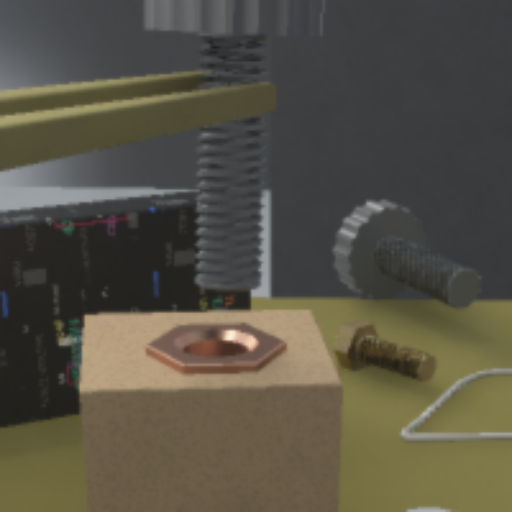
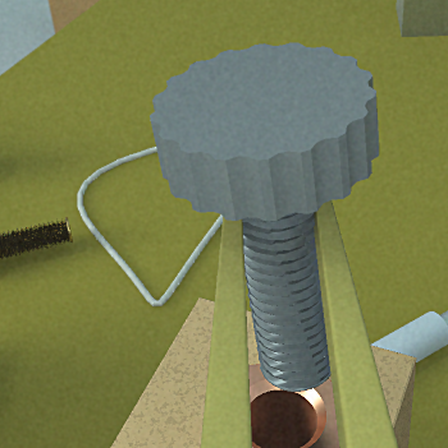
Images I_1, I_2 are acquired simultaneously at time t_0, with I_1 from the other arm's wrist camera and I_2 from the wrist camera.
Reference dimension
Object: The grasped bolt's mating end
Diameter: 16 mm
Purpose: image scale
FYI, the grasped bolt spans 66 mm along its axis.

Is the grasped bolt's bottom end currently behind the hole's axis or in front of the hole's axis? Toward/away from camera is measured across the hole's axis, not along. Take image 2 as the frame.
Behind
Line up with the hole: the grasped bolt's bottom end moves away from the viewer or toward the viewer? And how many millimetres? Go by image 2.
Toward, 1.4 mm
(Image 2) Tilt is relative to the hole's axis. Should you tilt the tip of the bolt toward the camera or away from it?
away
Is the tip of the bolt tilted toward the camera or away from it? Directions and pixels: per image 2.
toward
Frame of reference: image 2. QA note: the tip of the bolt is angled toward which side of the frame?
Right
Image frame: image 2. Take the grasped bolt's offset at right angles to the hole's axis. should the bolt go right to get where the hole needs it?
no
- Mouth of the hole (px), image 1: (216, 342)
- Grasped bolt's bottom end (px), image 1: (228, 284)
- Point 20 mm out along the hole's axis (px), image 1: (214, 260)
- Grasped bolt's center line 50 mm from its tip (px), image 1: (233, 51)
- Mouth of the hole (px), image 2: (280, 414)
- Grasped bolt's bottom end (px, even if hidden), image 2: (298, 364)
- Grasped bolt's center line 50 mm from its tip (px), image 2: (271, 170)
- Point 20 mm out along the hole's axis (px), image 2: (277, 355)
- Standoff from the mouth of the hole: 15.1 mm
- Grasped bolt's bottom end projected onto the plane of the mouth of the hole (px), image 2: (299, 408)
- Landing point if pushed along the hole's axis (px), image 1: (229, 347)
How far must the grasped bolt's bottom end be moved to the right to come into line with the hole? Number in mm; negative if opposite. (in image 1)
-3.2
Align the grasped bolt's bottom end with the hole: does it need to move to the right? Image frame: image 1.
No
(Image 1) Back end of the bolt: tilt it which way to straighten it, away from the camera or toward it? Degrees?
Toward the camera, 5°
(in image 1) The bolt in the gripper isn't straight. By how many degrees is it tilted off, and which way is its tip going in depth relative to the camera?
5°, tip toward the camera
